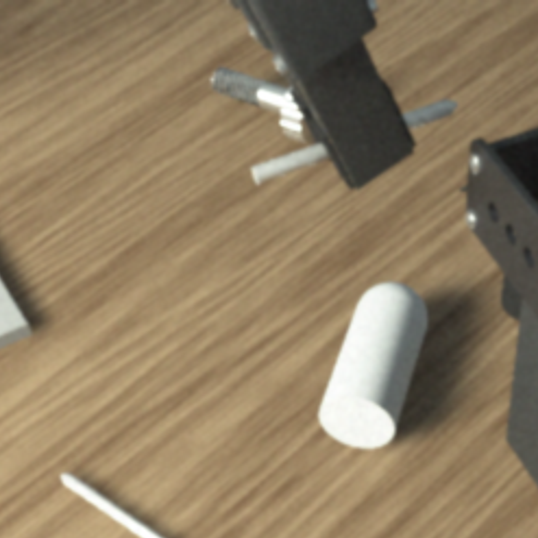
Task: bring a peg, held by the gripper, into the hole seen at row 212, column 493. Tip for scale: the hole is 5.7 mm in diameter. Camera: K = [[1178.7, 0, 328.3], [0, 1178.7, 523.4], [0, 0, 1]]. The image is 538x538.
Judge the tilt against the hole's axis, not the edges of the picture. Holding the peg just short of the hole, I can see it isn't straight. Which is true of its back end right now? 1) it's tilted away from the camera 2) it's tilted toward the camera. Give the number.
1
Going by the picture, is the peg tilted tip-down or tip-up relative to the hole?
tip-up
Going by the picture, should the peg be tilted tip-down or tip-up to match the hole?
tip-down
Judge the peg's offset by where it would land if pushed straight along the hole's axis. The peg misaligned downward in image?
No
